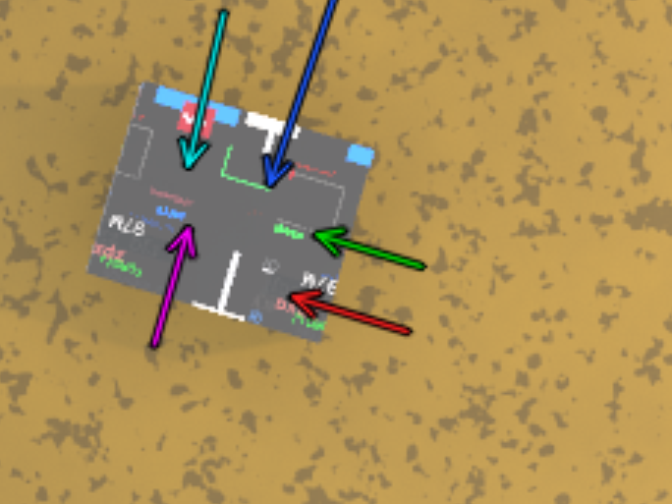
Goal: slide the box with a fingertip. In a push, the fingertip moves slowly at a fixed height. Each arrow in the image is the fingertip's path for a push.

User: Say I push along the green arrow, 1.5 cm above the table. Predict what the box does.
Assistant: It slides along with almost no turn.

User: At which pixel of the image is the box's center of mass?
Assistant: (227, 210)

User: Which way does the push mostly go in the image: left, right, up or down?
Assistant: left

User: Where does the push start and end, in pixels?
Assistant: From (422, 266) to (317, 234)
